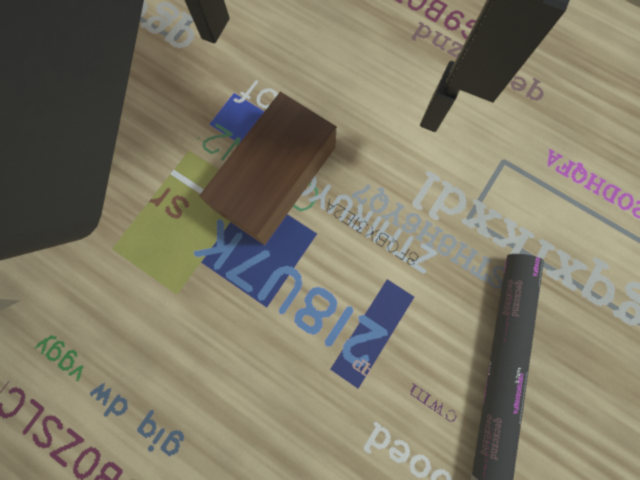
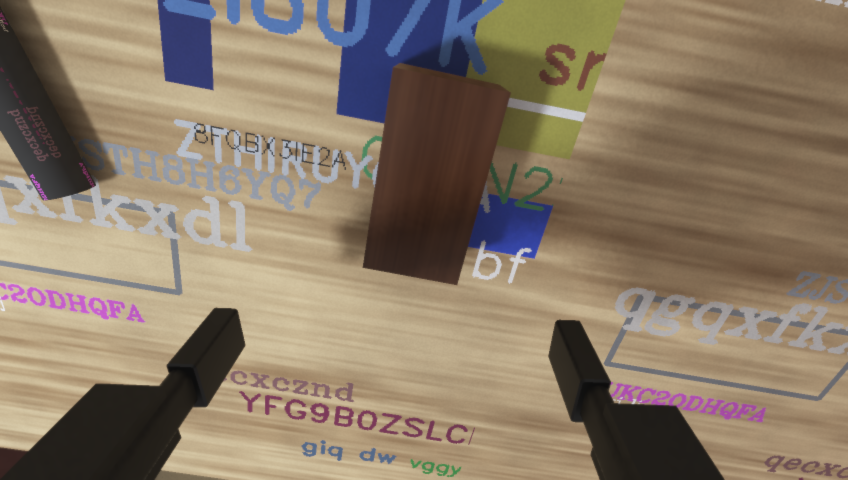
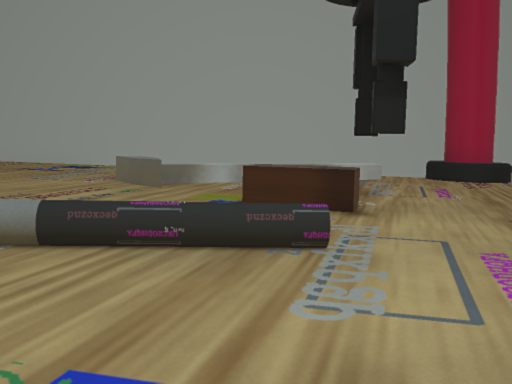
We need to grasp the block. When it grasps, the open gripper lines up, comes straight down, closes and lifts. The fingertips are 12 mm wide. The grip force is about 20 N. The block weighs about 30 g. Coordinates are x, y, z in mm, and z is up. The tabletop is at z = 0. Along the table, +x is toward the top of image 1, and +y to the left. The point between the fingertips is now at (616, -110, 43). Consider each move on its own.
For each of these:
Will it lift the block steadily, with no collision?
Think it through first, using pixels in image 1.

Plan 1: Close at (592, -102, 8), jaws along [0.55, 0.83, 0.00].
Open fingertips: (230, 109) and (386, 206)
Their height above the table: 8 mm
Way in: clear.
The fingers overlap it by 16 mm from their tips.
Width at the pads: 34 mm
Once gripped, the pads press on it about 5° from head-on.
Weight: about 30 g
Center of mass: (272, 170), 16 mm horizontally from the middle of where it's gripped
The pads can hold that.
Answer: Yes.

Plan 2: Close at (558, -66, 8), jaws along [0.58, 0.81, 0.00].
Open fingertips: (159, 168) and (311, 277)
Their height above the table: 8 mm
Way in: clear.
The fingers overlap it by 15 mm from their tips.
Width at the pads: 32 mm
Once gripped, the pads press on it head-on.
Weight: about 30 g
Center of mass: (272, 170), 31 mm horizontally from the middle of where it's gripped
The pads can hold that.
Answer: Yes.

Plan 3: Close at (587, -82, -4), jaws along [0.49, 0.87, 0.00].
Open fingertips: (196, 134) and (348, 217)
Their height above the table: -4 mm
Way in: a finger hits the table at (186, 140).
Answer: No.

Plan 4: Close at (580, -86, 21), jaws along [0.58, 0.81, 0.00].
Open fingertips: (192, 115) and (354, 226)
Their height above the table: 21 mm
Way in: clear.
The fingers overlap it by 3 mm from their tips.
Width at the pads: 32 mm
Once gripped, the pads press on it head-on.
Weight: about 30 g
Center of mass: (272, 170), 2 mm horizontally from the middle of where it's gripped
The pads can hold that.
Answer: Yes.

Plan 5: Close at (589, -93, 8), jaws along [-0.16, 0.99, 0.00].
Open fingertips: (194, 177) and (380, 148)
Their height above the table: 8 mm
Way in: clear.
The fingers overlap it by 16 mm from their tips.
Width at the pads: 48 mm
Once gripped, the pads press on it about 10° from head-on.
Weight: about 30 g
Center of mass: (272, 170), 6 mm horizontally from the middle of where it's gripped
The pads can hold that.
Answer: Yes.

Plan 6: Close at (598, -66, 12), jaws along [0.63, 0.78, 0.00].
Open fingertips: (166, 89) and (308, 199)
Their height above the table: 12 mm
Way in: clear.
The fingers overlap it by 12 mm from their tips.
Width at the pads: 32 mm
Once gripped, the pads press on it head-on.
Weight: about 30 g
Center of mass: (272, 170), 1 mm horizontally from the middle of where it's gripped
The pads can hold that.
Answer: Yes.

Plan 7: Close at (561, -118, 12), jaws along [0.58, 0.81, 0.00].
Open fingertips: (259, 158) and (422, 269)
Their height above the table: 12 mm
Way in: a finger hits the block at (263, 137).
Answer: No.

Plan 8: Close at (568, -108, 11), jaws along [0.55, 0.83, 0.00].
Open fingertips: (238, 150) and (400, 253)
Their height above the table: 11 mm
Way in: clear.
The fingers overlap it by 13 mm from their tips.
Width at the pads: 33 mm
Once gripped, the pads press on it head-on.
Weight: about 30 g
Center of mass: (272, 170), 1 mm horizontally from the middle of where it's gripped
The pads can hold that.
Answer: Yes.
